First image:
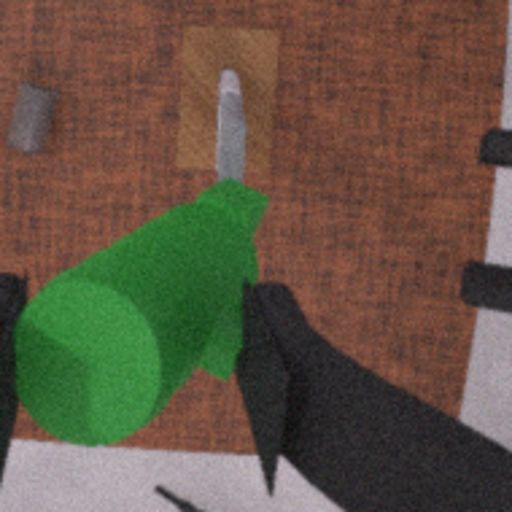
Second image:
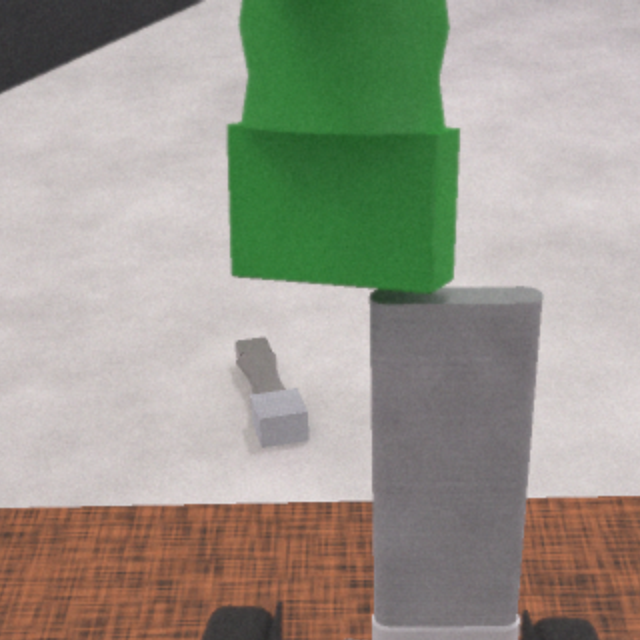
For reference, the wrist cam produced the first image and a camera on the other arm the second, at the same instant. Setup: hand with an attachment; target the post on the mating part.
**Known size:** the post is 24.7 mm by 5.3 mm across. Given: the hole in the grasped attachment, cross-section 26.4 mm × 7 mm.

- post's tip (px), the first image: [231, 174]
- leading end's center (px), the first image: [222, 247]
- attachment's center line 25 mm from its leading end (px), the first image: [188, 275]
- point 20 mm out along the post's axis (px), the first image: [232, 193]
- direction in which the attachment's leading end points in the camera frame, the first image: [0.38, -0.25, 0.89]
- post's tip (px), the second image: [455, 295]
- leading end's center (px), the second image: [342, 278]
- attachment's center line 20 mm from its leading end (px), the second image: [343, 129]
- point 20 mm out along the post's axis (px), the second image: [460, 156]
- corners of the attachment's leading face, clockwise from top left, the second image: [229, 277], [260, 264], [455, 280], [432, 294]
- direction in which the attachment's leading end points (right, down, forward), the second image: [-0.01, 0.91, 0.42]
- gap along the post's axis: 2.3 mm
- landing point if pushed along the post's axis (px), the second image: [342, 293]
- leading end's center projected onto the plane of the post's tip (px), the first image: [222, 244]

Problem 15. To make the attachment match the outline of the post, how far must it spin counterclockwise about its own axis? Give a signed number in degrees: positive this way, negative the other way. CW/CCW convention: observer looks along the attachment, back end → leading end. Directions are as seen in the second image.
19

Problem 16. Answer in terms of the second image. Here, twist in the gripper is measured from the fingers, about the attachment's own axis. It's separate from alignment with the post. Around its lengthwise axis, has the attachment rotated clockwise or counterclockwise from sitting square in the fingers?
clockwise

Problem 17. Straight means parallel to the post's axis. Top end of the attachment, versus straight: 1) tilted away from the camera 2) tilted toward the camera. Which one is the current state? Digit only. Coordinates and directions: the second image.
1

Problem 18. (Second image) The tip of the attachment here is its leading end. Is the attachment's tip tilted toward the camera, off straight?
Yes.

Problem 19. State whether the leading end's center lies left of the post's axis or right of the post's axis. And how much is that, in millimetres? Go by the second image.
16.2 mm left

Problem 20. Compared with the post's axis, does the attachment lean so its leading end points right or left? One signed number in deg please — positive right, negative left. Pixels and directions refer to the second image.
-1
